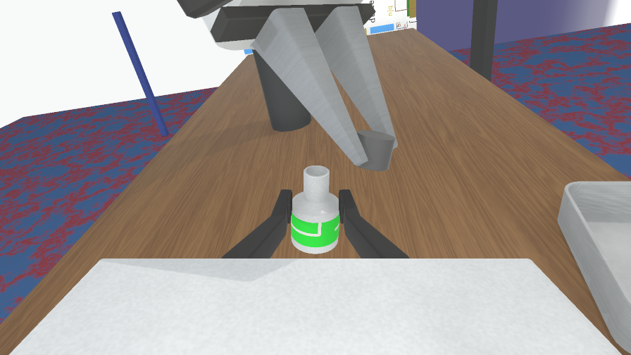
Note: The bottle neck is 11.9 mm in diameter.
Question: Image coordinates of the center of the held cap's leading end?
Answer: (369, 164)
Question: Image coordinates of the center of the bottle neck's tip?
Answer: (316, 171)
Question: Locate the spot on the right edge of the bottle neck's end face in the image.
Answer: (329, 171)
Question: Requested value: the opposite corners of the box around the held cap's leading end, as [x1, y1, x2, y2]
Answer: [351, 159, 388, 171]
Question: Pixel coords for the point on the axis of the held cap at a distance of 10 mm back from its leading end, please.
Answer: (374, 143)
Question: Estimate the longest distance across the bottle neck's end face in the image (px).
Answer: 26 px
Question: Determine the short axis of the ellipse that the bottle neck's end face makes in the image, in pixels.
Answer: 12 px
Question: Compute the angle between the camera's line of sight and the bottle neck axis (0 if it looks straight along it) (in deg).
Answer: 63 degrees
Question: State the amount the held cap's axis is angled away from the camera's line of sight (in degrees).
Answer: 75 degrees
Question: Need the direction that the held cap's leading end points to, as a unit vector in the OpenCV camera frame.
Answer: [-0.15, 0.93, 0.32]
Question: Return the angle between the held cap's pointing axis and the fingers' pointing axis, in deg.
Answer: 43 degrees
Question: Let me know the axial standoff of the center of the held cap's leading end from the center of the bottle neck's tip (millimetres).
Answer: 3.8 mm
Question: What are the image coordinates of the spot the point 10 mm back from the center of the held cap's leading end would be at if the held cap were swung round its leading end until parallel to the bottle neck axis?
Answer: (372, 144)
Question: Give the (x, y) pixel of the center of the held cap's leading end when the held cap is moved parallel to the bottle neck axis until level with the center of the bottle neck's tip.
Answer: (368, 172)
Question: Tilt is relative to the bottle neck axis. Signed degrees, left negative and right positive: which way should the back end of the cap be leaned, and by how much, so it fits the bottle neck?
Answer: -6°
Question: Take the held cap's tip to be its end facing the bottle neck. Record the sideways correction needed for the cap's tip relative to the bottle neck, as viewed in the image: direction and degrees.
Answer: Right, 6°
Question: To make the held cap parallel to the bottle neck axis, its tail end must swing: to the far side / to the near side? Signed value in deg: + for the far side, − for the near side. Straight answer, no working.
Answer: -10
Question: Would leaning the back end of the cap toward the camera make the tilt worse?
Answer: No
